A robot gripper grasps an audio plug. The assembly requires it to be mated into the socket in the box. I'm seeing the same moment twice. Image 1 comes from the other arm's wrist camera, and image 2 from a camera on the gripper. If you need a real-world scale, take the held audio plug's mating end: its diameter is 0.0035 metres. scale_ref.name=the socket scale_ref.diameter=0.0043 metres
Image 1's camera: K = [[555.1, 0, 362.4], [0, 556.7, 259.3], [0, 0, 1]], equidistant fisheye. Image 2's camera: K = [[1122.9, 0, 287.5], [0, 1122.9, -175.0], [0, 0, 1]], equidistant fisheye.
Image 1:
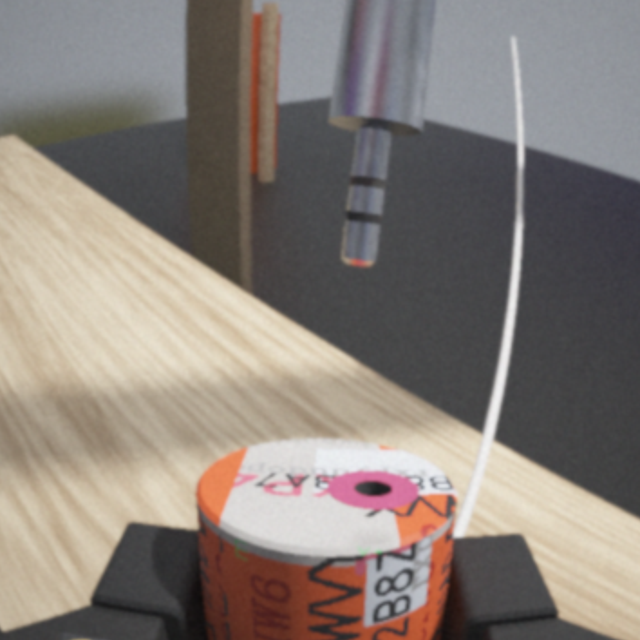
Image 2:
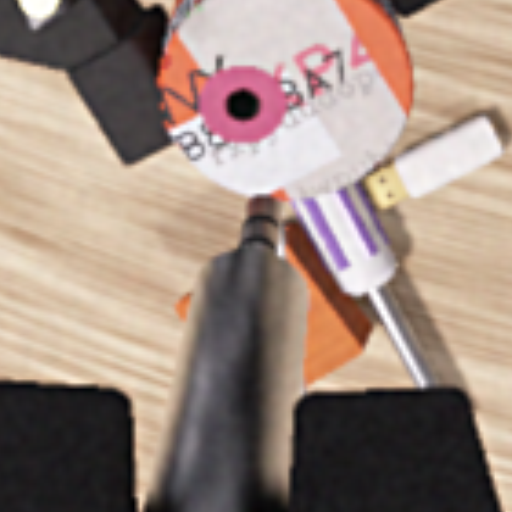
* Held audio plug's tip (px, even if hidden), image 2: (264, 205)
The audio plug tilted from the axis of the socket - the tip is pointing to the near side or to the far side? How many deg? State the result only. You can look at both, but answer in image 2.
Near side, 1°
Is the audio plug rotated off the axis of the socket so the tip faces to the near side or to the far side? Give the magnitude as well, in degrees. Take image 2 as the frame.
Near side, 1°
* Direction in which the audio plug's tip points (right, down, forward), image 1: [-0.13, 0.99, 0.06]
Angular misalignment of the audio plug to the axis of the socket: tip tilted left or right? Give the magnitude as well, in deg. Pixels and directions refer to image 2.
Right, 5°
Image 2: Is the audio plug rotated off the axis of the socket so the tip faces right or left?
Right
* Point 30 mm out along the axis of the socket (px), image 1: (386, 209)
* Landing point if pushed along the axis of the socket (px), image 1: (349, 488)
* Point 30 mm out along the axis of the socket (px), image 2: (239, 250)
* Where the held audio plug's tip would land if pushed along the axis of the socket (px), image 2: (263, 94)
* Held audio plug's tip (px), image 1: (357, 264)
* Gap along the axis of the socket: 0.024 m
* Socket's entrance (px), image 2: (242, 105)
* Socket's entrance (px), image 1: (373, 488)
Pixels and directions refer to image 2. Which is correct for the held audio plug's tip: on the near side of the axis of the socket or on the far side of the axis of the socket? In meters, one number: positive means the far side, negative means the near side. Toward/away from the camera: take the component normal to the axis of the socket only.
-0.001
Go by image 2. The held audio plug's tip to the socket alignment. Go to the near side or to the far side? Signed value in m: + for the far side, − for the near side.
0.001
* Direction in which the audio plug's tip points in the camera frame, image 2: [0.06, -0.22, 0.97]
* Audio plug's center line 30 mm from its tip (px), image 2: (231, 425)
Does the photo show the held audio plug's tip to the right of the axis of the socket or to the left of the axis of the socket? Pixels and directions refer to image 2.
Right
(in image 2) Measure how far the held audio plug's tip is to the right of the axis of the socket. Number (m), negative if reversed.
0.002
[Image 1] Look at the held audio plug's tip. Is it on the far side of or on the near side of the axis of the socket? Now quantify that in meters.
0.000 m
